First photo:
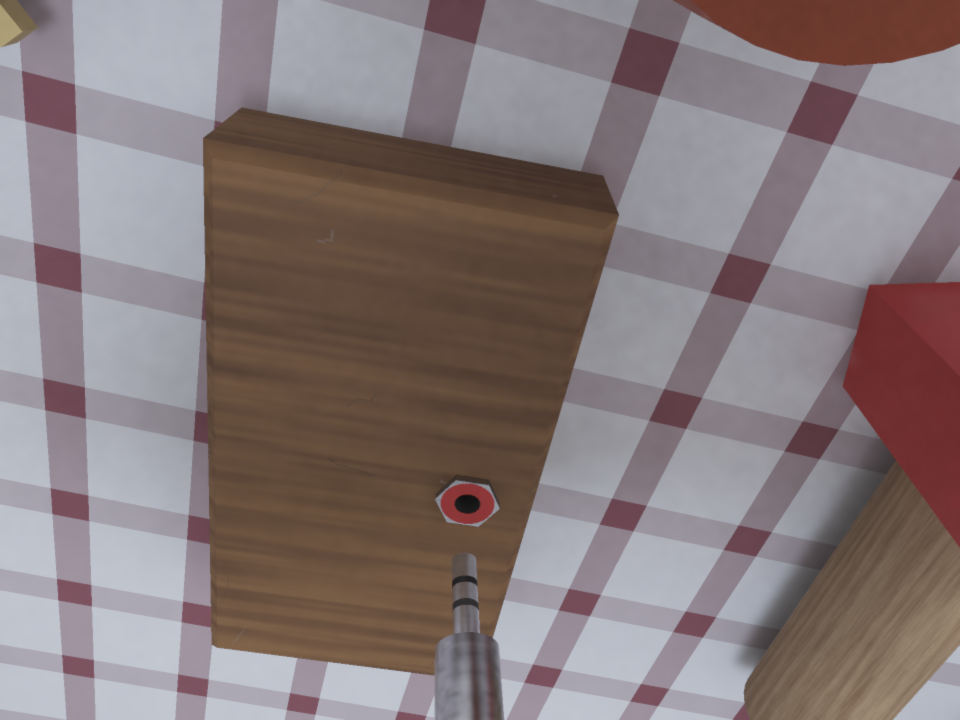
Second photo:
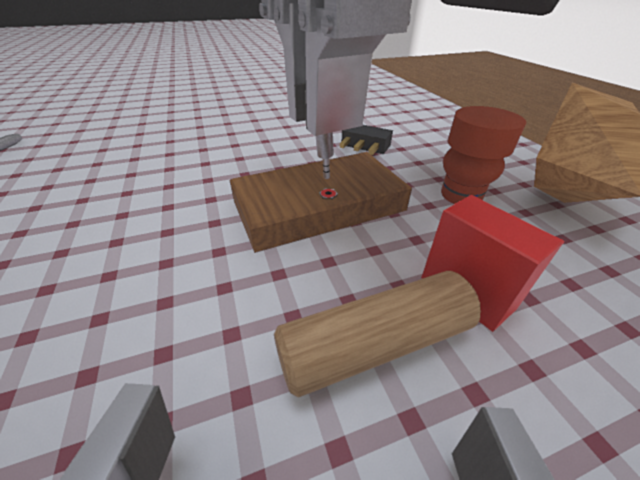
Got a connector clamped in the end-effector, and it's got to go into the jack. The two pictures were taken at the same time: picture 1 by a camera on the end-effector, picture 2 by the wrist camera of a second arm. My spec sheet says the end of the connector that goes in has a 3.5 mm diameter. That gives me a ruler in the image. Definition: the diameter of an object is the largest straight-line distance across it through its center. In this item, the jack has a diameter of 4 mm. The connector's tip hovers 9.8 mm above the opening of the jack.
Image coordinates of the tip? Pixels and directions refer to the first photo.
(463, 557)

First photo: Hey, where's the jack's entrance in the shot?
(467, 503)

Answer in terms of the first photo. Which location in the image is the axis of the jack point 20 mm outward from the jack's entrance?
(462, 610)

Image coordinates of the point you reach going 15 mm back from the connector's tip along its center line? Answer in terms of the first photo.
(467, 656)

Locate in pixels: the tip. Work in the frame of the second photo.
(326, 177)

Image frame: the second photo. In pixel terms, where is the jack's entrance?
(328, 193)

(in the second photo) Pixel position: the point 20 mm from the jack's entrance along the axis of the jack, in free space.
(329, 159)

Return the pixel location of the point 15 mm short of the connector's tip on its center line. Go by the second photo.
(325, 152)

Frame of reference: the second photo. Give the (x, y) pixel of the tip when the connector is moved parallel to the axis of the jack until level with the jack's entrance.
(326, 193)

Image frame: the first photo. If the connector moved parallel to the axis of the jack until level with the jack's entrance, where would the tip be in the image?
(465, 509)

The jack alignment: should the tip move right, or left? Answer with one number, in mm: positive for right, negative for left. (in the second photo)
1

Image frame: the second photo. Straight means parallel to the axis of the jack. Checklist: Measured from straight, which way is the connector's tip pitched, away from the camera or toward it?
The tip is pitched 7° away from the camera.

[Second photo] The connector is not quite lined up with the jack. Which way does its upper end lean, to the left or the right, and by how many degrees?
To the left, 4°
